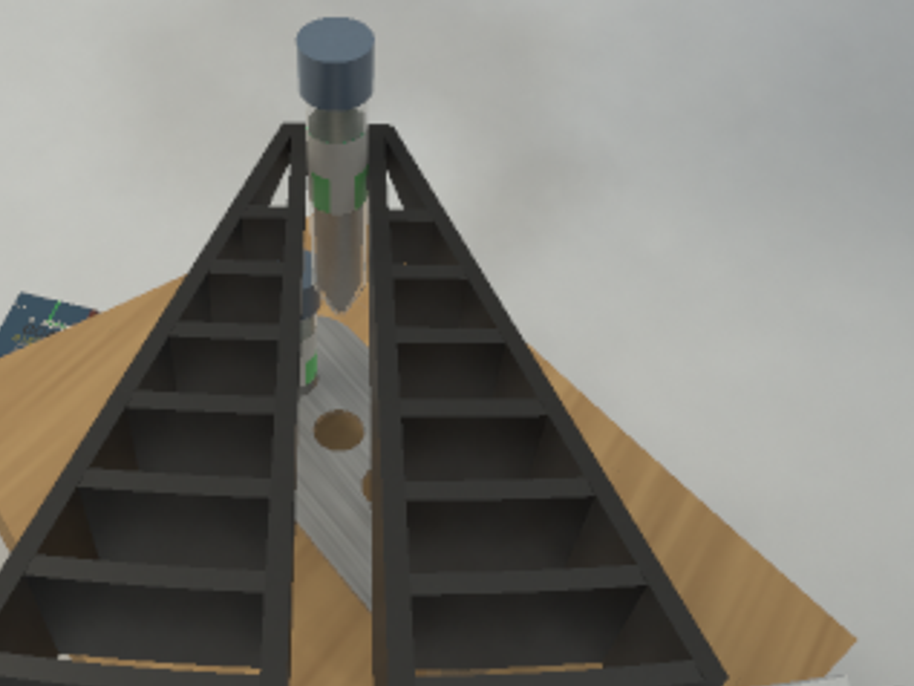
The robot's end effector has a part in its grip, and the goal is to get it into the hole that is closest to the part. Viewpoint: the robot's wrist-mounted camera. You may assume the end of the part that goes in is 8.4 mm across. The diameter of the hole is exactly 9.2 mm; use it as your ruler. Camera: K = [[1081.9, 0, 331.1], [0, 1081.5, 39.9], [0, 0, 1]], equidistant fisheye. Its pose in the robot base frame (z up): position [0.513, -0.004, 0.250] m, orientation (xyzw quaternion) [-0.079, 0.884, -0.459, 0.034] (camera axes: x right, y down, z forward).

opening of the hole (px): (338, 430)
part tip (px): (340, 311)
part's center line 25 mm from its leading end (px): (338, 201)
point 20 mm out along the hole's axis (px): (341, 362)
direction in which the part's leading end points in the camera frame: [0.02, 0.81, 0.59]
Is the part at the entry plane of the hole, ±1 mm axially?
no
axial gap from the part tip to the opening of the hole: 28 mm
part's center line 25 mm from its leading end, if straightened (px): (343, 199)
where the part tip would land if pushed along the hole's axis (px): (337, 411)
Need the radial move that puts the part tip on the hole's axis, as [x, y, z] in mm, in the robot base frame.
[-1.0, 4.0, 0.0]
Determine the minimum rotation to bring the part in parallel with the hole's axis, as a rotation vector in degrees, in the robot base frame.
[1, -2, 0]
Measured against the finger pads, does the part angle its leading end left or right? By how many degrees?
2.5° right
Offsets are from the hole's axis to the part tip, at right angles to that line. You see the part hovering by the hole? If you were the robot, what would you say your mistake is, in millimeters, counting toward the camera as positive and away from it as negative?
-4 mm
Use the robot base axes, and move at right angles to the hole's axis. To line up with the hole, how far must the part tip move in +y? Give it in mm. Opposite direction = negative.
4
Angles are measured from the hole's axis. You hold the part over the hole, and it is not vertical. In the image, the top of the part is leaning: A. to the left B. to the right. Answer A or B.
A
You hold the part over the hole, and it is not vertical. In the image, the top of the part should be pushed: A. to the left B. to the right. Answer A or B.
B
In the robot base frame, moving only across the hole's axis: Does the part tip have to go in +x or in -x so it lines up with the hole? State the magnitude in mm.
1 mm -x
